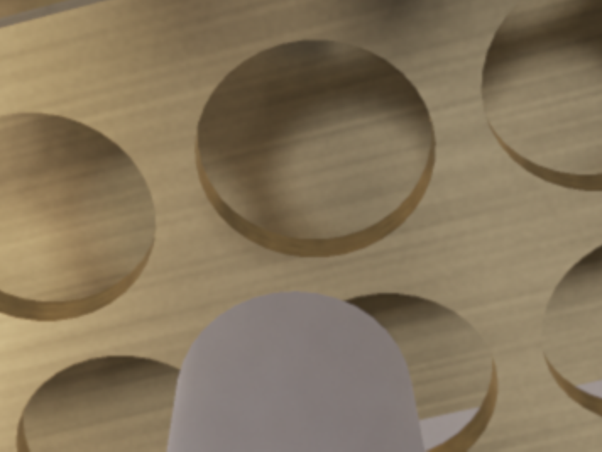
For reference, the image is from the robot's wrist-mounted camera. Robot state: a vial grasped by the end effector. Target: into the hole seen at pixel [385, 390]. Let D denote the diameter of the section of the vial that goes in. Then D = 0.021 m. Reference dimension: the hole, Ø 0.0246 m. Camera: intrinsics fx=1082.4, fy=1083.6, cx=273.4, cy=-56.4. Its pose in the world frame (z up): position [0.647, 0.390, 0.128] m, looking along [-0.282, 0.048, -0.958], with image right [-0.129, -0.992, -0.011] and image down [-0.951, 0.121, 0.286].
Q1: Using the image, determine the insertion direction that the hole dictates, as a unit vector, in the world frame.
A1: [0.00, 0.00, -1.00]
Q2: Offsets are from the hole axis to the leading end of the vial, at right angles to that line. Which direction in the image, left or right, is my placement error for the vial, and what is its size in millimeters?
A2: Left, 9.0 mm
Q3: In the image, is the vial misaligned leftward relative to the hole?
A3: Yes
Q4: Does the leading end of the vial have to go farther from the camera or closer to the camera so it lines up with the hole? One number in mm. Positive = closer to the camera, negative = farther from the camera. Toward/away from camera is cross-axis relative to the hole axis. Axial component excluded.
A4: -14.9
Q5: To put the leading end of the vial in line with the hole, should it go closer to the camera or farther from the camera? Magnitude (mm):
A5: farther, 14.9 mm
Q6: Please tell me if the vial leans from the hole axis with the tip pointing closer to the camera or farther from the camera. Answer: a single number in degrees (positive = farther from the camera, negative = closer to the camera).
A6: 5
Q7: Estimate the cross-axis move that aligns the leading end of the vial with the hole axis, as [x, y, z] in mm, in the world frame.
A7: [-15.3, -8.3, 0.0]
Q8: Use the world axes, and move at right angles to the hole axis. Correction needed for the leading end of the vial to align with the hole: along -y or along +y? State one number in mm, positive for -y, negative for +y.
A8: 8.3
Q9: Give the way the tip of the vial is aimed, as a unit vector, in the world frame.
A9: [-0.08, 0.02, -1.00]
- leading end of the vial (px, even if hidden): (294, 392)
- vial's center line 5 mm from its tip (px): (294, 428)
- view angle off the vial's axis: 34 deg
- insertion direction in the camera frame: [0.01, -0.29, 0.96]
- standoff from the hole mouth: 17.8 mm
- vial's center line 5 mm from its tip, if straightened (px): (294, 432)
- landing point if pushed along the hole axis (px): (293, 277)
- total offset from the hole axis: 17.4 mm
